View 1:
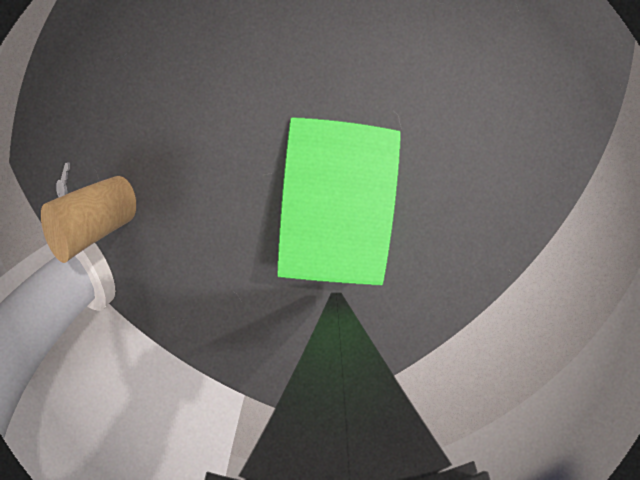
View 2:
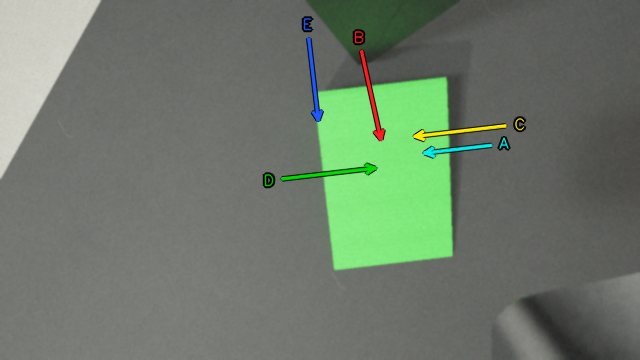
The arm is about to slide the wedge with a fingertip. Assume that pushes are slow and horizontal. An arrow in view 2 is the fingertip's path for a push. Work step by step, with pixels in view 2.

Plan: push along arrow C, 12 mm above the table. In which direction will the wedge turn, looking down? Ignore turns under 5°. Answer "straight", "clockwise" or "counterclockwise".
Center of mass: (382, 156)
Path: (505, 125) to (415, 136)
Looking along the push, its line passes 8 mm right of the center of mass.
Pushing on the right turns it counterclockwise.
Answer: counterclockwise
